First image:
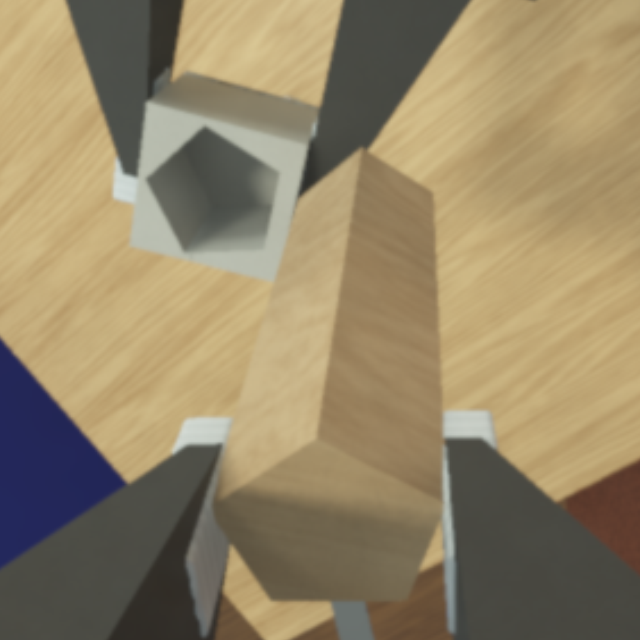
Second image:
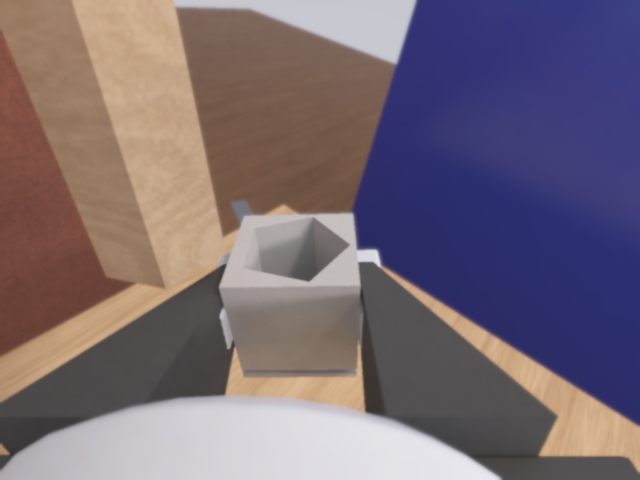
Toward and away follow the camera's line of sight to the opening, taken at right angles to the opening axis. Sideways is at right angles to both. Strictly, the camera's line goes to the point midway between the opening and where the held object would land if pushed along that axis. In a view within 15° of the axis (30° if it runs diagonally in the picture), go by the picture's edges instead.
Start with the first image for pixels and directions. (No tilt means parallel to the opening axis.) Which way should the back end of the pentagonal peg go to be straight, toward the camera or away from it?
Toward the camera, by 5°.
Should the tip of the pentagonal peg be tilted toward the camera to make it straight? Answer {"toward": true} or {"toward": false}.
{"toward": false}
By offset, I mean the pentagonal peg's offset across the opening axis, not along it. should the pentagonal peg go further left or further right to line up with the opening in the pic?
further left
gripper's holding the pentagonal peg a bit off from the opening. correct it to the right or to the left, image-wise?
to the left
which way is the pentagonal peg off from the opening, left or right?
right
